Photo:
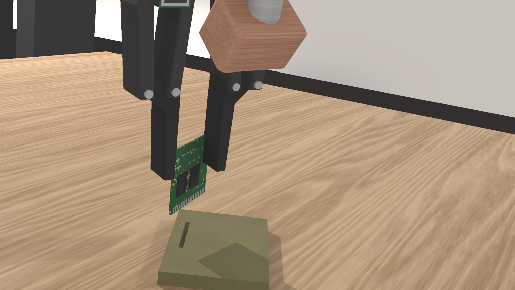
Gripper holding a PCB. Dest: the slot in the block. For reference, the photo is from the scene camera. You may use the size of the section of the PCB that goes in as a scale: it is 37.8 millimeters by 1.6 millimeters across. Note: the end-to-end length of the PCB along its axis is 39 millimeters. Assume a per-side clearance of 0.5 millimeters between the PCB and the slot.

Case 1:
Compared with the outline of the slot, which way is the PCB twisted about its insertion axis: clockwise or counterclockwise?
It's twisted clockwise.

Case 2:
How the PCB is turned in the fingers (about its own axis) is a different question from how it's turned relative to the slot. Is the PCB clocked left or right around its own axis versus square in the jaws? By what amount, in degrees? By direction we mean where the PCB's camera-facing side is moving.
Right, 29 degrees

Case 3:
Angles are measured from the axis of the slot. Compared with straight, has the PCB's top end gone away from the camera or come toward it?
Toward

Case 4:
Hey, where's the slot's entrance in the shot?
(184, 234)

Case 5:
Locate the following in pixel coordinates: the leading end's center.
(187, 203)

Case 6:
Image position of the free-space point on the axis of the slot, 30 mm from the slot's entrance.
(188, 185)

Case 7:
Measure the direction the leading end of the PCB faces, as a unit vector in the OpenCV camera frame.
[-0.11, 0.93, 0.35]

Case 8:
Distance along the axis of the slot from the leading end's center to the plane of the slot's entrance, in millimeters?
18 mm

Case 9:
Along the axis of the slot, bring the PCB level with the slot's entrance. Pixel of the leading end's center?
(184, 232)

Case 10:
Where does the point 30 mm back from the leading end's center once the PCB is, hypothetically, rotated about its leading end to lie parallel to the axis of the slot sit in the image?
(192, 153)
